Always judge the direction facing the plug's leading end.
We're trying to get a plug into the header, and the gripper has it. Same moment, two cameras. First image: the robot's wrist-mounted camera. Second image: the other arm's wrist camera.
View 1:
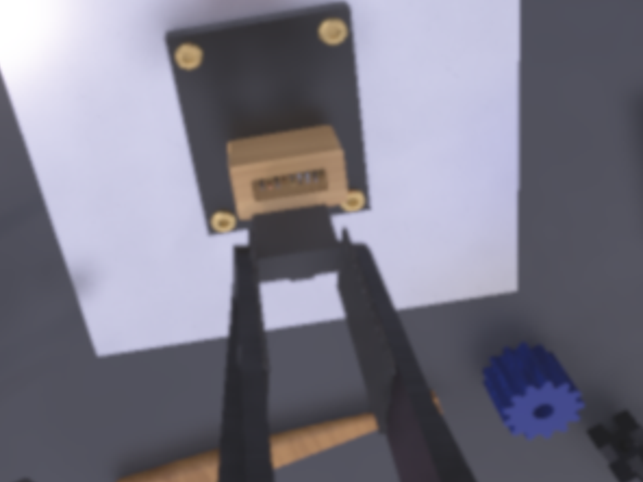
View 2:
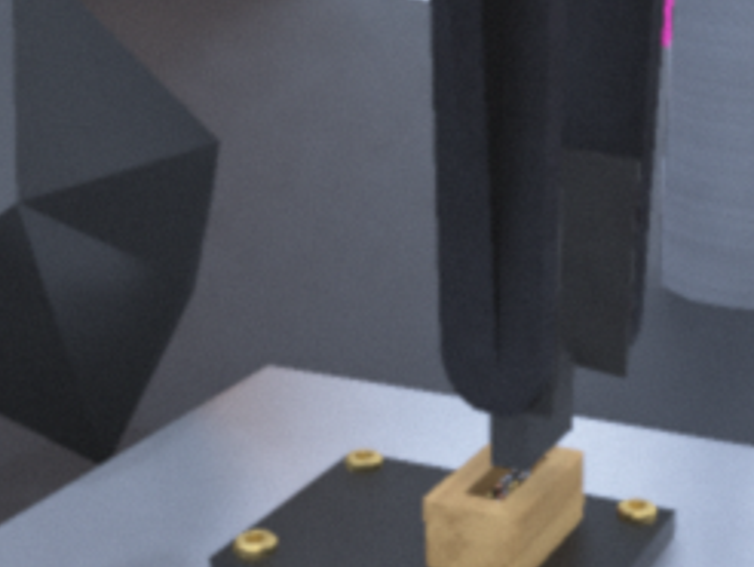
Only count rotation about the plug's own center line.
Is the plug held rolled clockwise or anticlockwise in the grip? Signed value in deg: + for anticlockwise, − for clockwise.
-9.3
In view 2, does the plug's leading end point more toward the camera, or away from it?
away
